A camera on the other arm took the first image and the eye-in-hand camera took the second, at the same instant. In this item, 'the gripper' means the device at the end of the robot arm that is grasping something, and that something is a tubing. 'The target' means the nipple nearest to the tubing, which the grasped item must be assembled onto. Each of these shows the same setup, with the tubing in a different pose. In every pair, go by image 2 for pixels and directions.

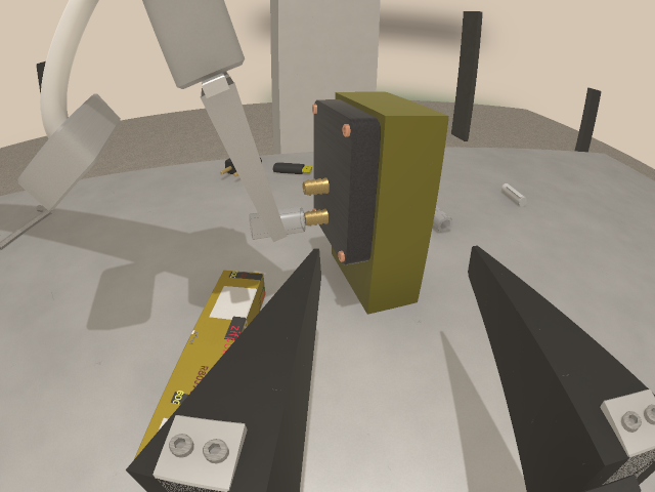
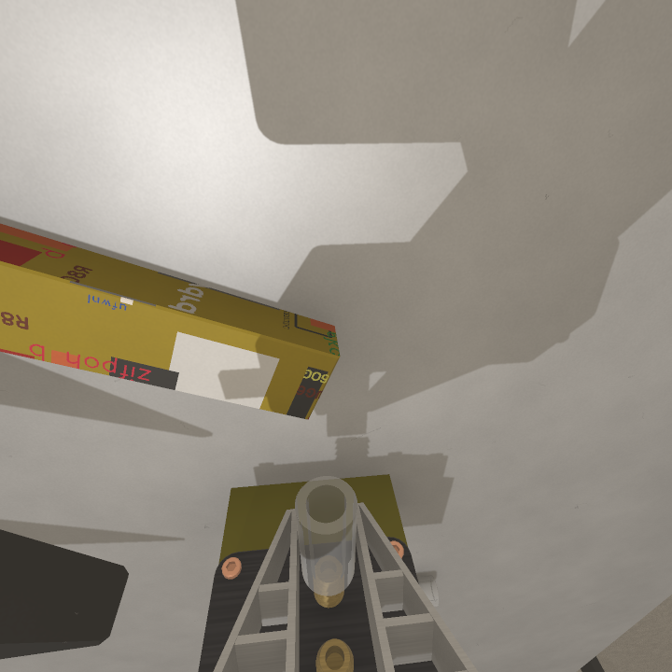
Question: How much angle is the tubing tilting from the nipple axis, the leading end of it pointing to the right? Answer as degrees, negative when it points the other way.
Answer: 0
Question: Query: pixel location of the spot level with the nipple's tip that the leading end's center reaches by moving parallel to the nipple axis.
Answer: [328, 568]
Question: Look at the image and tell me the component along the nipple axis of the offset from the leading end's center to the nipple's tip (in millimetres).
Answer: 1

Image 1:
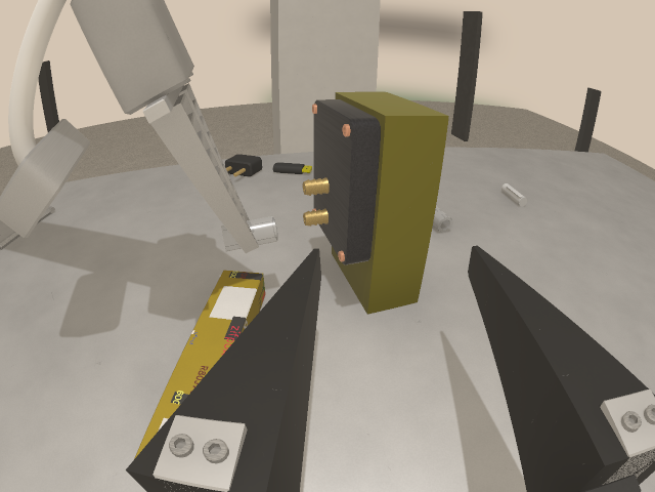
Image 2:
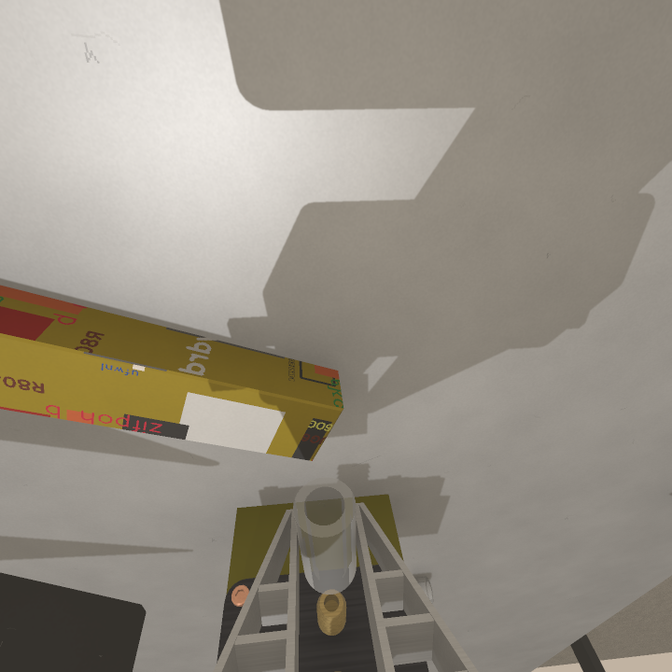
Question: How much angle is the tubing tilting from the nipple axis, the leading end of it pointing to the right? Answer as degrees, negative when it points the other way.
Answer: 2
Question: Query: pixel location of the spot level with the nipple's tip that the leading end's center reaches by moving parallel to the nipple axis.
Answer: [330, 589]
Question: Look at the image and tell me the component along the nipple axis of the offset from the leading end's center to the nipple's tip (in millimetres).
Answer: 18
